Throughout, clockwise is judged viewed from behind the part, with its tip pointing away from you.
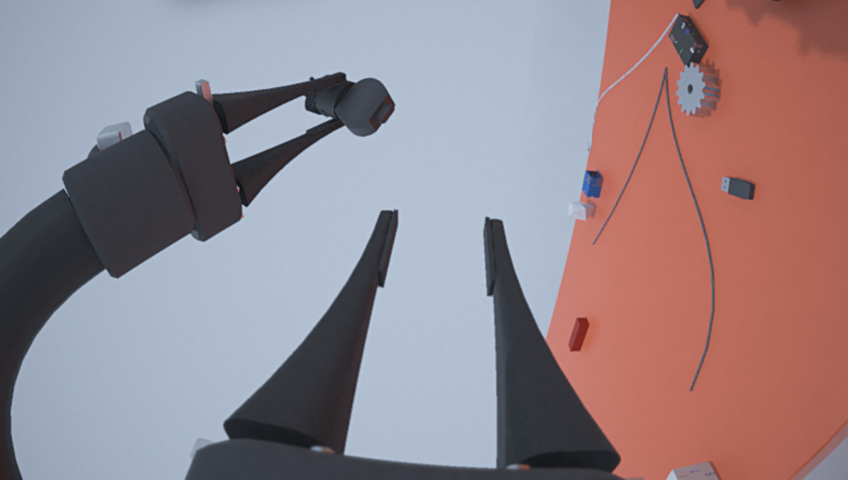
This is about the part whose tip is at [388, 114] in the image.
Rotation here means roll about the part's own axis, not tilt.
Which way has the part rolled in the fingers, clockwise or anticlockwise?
clockwise
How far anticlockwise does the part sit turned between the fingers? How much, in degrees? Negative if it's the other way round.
-31.5
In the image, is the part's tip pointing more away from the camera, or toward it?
toward
